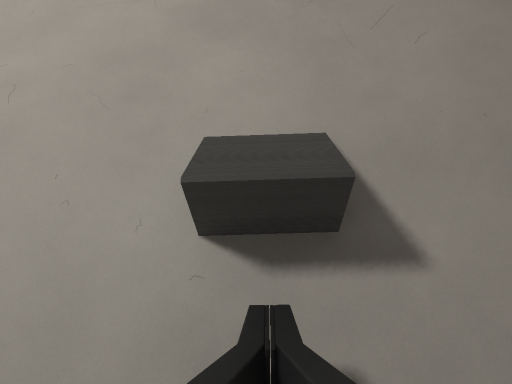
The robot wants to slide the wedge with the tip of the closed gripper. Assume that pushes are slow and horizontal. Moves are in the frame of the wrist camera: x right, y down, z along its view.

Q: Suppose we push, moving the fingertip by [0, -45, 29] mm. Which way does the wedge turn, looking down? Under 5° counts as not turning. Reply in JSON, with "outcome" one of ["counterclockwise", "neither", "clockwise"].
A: {"outcome": "neither"}
